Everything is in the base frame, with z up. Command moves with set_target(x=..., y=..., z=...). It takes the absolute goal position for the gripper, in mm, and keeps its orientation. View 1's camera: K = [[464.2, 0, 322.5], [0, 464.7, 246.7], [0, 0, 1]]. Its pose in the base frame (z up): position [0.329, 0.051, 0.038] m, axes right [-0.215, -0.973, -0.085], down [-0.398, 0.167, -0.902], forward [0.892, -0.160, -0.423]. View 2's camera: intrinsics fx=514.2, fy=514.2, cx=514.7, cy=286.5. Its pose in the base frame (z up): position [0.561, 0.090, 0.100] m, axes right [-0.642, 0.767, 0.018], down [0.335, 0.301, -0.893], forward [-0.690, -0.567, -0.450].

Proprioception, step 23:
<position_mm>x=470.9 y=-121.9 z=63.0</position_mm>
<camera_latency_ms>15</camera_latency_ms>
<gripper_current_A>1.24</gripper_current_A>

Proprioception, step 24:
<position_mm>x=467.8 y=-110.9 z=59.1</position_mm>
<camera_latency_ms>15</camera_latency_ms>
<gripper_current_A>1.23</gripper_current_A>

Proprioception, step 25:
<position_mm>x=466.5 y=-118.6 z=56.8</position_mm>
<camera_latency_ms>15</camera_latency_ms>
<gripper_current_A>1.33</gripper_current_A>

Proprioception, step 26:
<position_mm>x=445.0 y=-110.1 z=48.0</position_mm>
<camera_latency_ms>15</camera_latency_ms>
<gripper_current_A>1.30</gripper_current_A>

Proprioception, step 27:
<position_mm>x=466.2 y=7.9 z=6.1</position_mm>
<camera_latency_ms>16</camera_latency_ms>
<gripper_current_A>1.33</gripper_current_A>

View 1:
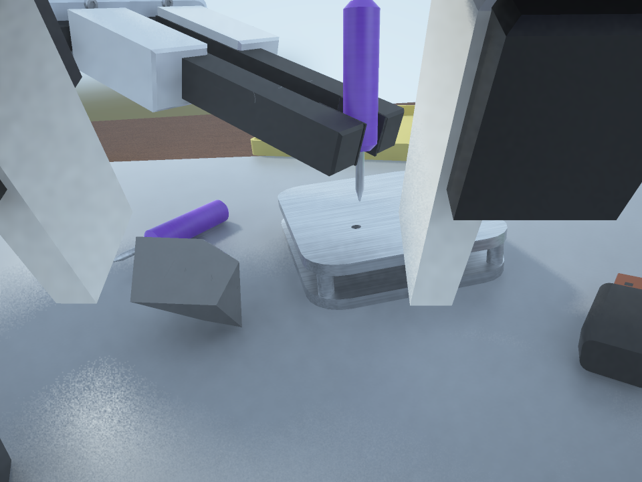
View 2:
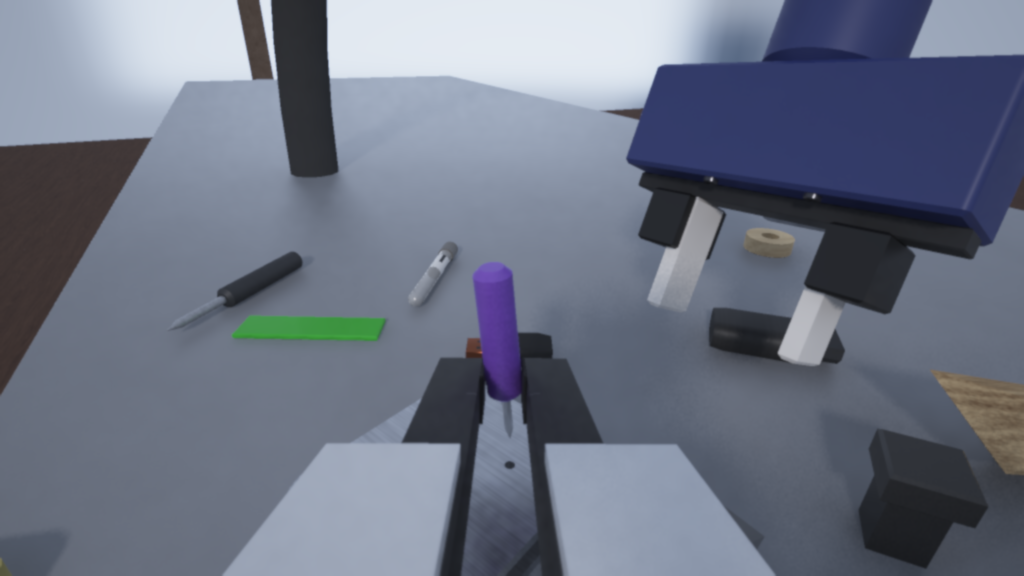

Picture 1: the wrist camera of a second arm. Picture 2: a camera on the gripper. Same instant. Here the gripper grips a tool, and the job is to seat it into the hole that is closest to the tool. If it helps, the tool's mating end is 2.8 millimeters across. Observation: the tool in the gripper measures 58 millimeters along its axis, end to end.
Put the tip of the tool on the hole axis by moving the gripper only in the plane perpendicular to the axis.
set_target(x=467.7, y=9.2, z=6.1)
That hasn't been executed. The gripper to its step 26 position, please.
set_target(x=445.0, y=-110.1, z=48.0)
